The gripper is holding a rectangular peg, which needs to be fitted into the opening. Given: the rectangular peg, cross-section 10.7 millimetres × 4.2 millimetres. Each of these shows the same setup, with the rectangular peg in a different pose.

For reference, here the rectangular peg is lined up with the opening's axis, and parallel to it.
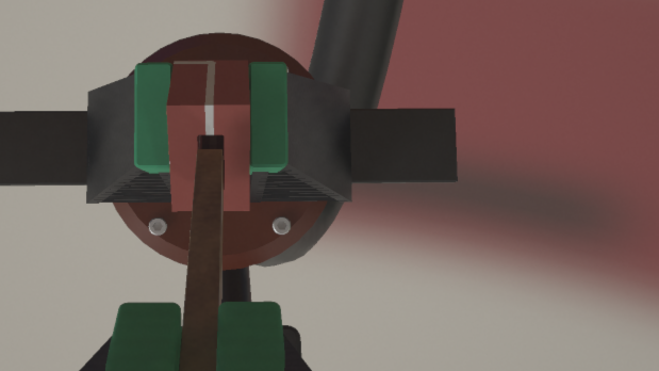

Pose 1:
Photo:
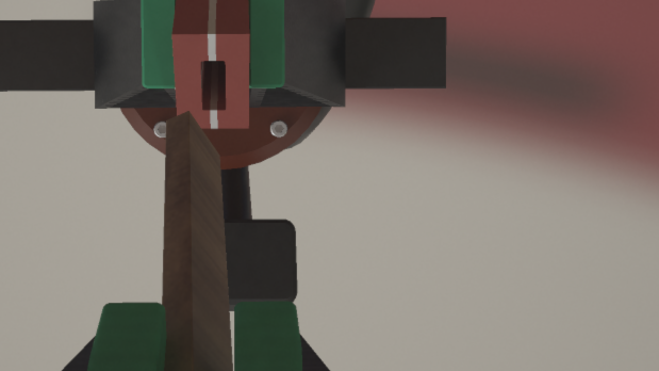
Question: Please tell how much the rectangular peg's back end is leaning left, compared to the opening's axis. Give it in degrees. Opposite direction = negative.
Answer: -3.1
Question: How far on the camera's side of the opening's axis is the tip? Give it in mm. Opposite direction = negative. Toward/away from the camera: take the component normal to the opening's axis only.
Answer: +4.1
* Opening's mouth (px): (213, 86)

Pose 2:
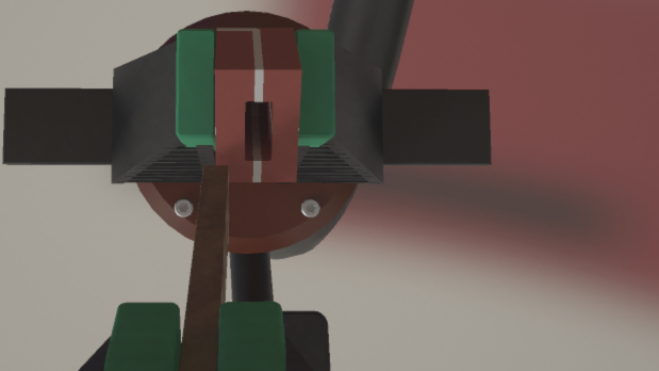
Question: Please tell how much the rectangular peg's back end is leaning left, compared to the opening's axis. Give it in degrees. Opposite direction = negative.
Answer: +1.1
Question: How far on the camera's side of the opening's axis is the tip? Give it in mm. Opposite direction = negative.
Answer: -10.3
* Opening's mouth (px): (258, 131)

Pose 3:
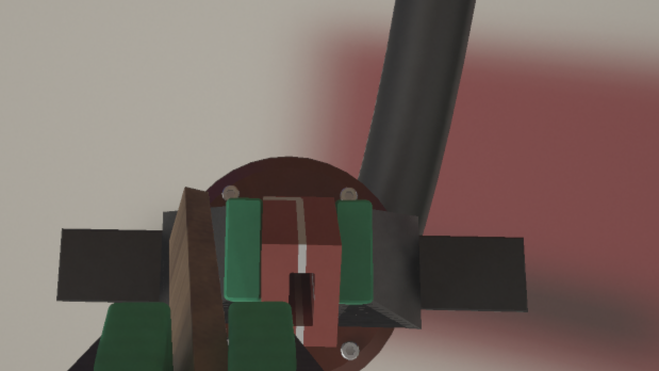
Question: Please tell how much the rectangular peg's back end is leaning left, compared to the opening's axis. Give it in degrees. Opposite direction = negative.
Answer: -7.2
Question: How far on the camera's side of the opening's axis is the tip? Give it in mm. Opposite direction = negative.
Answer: +15.2
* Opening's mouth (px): (301, 299)

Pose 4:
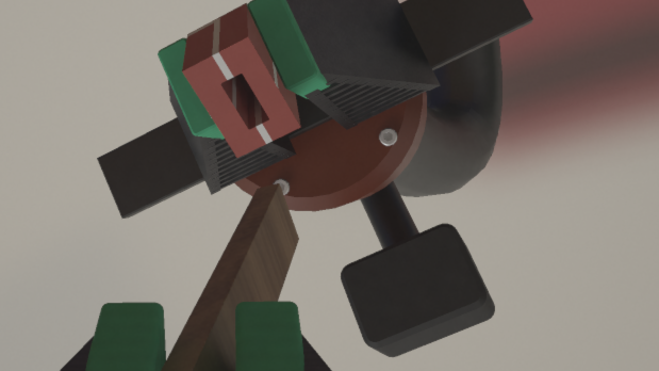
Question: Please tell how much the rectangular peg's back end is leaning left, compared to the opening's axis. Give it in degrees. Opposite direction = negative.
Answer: +12.7
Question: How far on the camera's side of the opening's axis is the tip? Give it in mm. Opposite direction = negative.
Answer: -11.0
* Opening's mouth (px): (245, 102)

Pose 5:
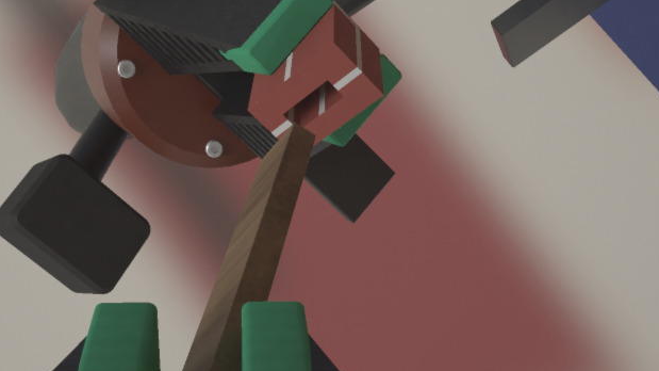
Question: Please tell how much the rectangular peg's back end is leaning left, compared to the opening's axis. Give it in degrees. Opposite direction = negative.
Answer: +8.0
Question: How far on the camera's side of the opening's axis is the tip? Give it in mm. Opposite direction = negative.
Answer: +2.7
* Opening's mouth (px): (313, 105)
